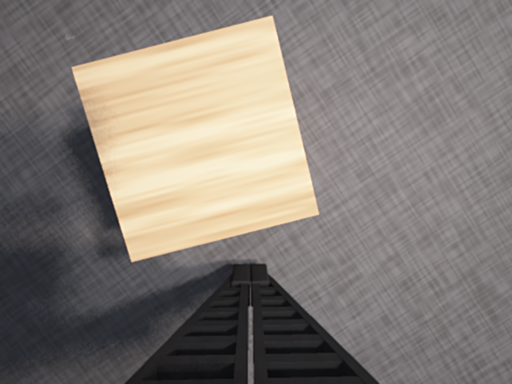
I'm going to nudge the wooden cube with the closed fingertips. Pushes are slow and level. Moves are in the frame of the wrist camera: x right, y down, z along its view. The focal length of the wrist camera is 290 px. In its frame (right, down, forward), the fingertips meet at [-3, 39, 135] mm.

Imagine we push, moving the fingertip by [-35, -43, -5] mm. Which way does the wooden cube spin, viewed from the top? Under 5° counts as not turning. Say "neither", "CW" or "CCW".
CW

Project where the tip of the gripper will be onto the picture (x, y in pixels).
[171, 181]
